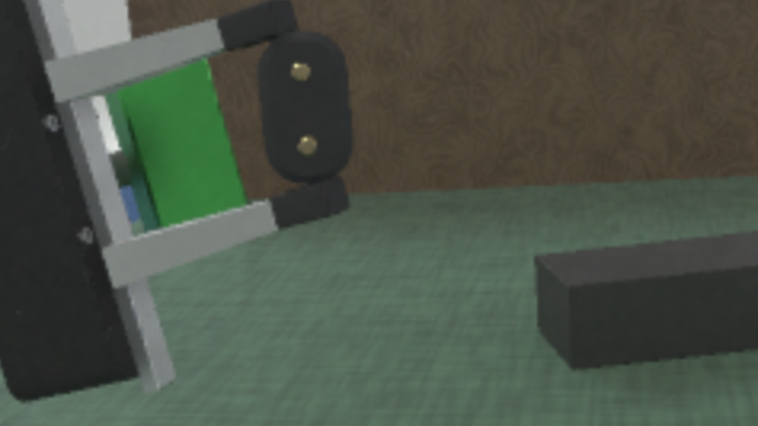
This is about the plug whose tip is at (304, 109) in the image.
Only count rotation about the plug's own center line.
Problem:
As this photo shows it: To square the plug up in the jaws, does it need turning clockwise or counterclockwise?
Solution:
counterclockwise

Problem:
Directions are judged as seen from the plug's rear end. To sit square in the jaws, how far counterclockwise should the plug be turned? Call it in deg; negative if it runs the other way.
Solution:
-11

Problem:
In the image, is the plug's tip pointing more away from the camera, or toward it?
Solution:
toward
